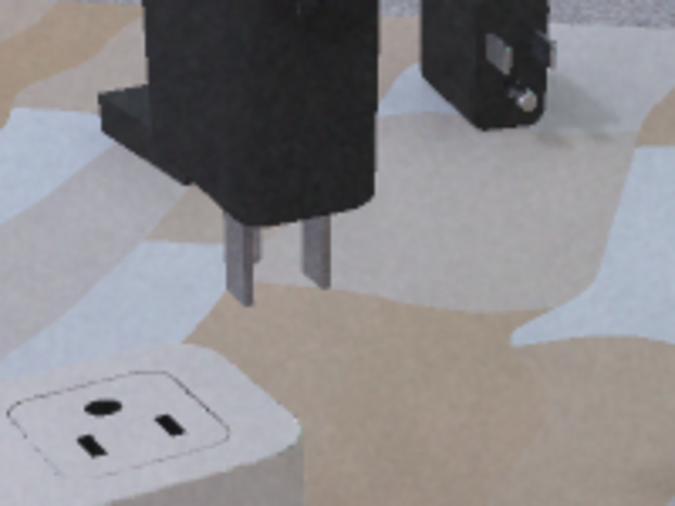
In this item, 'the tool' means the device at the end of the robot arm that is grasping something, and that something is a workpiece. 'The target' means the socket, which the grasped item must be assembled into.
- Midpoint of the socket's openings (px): (118, 422)
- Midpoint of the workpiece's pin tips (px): (263, 276)
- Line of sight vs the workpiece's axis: 64°
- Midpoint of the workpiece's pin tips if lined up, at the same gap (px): (103, 313)
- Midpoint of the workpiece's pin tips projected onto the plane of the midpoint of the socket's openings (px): (270, 382)
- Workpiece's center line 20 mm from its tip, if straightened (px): (253, 140)

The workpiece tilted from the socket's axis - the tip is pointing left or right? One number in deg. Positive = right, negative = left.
-2

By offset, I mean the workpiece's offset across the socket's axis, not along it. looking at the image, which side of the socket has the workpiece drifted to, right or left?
right

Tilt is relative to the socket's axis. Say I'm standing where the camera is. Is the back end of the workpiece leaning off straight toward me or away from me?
Toward

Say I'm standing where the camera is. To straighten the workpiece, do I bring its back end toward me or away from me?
Away

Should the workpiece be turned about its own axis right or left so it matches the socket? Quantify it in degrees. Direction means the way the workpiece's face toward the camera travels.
0°

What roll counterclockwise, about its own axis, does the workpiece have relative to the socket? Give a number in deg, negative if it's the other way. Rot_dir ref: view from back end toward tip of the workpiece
0

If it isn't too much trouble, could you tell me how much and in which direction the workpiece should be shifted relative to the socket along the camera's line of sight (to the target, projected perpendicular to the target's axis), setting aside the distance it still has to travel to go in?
9.7 mm toward the camera

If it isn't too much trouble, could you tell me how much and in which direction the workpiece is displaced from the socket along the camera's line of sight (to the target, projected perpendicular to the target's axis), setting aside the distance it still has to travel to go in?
9.7 mm away from the camera
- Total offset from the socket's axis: 25.9 mm
